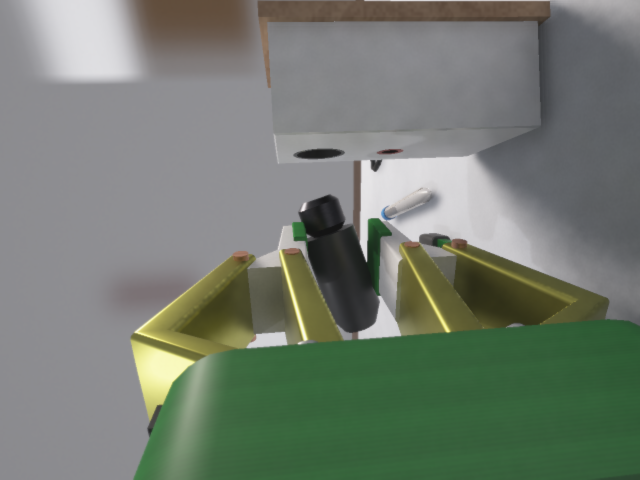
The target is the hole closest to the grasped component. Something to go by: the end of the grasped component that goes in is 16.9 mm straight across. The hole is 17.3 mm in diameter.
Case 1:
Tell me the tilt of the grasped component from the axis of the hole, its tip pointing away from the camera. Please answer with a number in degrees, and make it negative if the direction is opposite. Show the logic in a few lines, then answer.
If it were straight, the grasped component would be seen about 85° from end-on
It's seen about 90° from end-on
Its rear end leans 90 - 85 = 5° further from the camera, so its tip points nearer to the camera
Answer: -5
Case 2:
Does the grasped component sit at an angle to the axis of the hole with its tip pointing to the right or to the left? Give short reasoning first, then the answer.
Tip at (316, 199)
50 mm back along its center line: (357, 315)
If it were straight, that would be at (322, 325)
The difference has a component of 35.2 px to the right
At about 2.49 px/mm, that's 35.2 / 2.49 = 14.1 mm
Its rear end leans asin(14.1 / 50) = 16° that way, so its tip points to the left
Answer: left
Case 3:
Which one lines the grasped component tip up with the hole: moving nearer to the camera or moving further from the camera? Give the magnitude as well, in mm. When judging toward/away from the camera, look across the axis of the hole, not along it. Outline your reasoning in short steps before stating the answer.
Tip at (316, 199), hole at (319, 154)
Gap along the axis ≈ 17.2 mm
Pushed straight in, it lands at (313, 154)
Its miss has a component of 0.2 px further from the camera
Scale that way ≈ 0.52 px/mm
Offset = 0.2 / 0.52 = 0.4 mm
Answer: 0.4 mm nearer
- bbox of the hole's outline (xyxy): [296, 149, 341, 158]
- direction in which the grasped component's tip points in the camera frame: [-0.33, -0.94, -0.11]
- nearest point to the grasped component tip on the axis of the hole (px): (321, 198)
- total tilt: 17°
